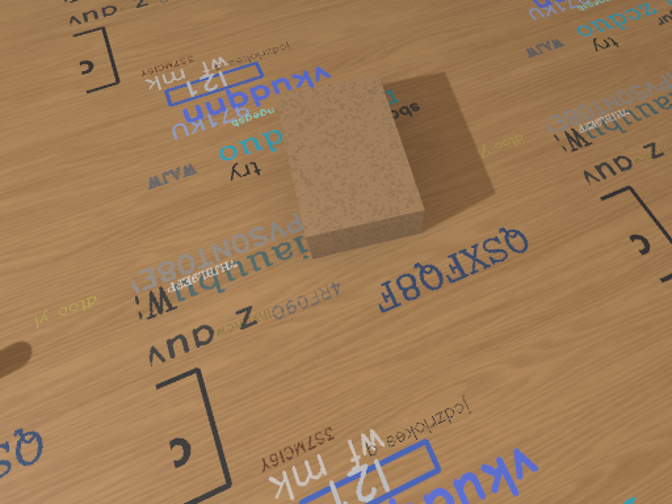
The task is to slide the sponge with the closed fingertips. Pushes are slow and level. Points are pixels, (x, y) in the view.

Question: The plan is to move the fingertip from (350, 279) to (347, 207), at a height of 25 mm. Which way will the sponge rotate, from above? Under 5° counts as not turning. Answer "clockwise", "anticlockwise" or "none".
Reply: none
